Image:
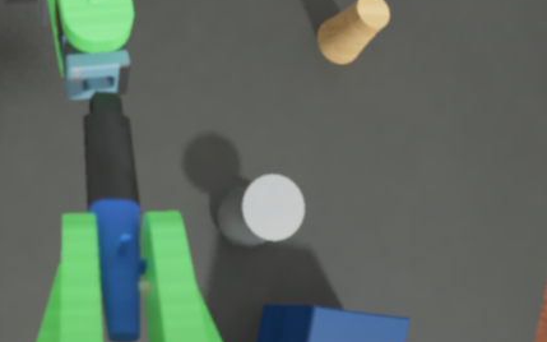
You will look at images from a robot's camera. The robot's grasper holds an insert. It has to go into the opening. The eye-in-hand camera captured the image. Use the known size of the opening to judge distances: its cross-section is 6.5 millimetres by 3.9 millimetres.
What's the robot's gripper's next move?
Tilt the insert's rear end 5 degrees right and 12 degrees away from the camera, pivoting on its leading end. Roll it 6 degrees counterclockwise, as seen from its rear end. Shift the insert 0.6 mm left and 4.1 mm away from the camera. Then push it straight in.
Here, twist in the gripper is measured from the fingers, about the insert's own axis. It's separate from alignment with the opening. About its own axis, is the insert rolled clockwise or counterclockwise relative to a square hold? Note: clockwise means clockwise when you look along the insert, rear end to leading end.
Clockwise
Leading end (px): (104, 95)
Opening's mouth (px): (98, 83)
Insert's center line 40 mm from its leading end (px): (119, 281)
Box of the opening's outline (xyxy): [81, 75, 115, 91]
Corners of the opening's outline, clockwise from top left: (82, 78), (115, 75), (114, 88), (81, 91)
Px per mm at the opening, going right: 5.1
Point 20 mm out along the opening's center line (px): (116, 170)
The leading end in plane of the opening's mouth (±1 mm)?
No
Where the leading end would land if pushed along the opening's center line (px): (99, 69)
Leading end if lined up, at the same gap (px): (104, 109)
